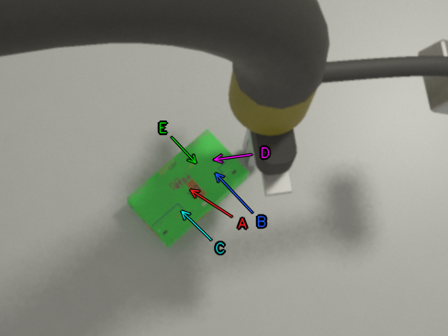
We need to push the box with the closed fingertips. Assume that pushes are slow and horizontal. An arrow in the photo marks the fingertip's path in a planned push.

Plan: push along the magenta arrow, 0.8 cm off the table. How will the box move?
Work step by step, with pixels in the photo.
The push goes from (251, 154) to (214, 159).
In the photo, it goes mostly left.
The center of mass is at (187, 188).
The push's line passes above the center of mass.
Pushing left, above the center of mass, turns it counterclockwise.
Answer: It slides, and turns counterclockwise by about 10° (seen from above).
